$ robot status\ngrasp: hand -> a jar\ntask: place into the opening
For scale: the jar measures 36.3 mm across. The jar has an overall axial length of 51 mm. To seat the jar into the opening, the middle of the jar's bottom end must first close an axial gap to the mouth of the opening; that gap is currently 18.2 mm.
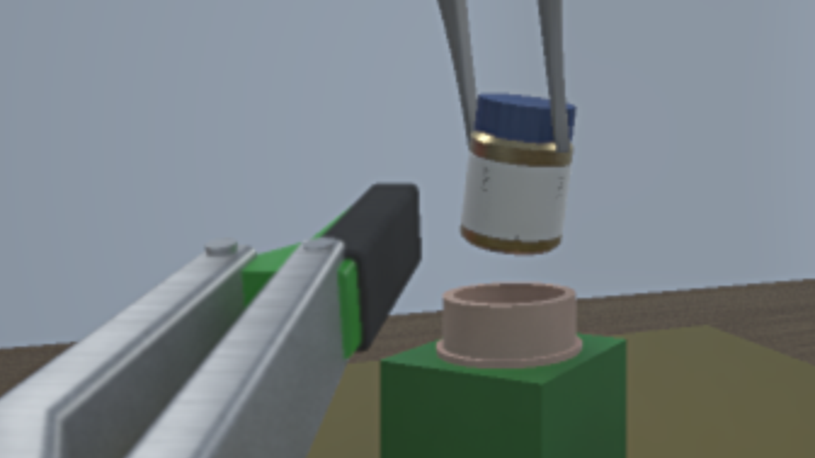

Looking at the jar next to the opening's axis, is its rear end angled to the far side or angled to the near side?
near side

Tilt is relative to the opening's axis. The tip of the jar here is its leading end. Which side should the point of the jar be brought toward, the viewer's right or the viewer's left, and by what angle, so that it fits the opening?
The viewer's right, 7°

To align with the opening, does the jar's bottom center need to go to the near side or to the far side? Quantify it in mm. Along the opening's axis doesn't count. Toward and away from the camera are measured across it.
Hard to tell from this view: probably between 9.0 mm to the near side and 11.0 mm to the far side. I'd look again from closer, or from another side.
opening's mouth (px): (509, 293)
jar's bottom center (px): (510, 241)
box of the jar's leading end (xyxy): [464, 228, 554, 255]
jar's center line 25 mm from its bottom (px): (518, 172)
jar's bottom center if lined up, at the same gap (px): (509, 241)
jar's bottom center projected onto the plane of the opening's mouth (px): (510, 292)
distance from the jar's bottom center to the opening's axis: 1.2 mm
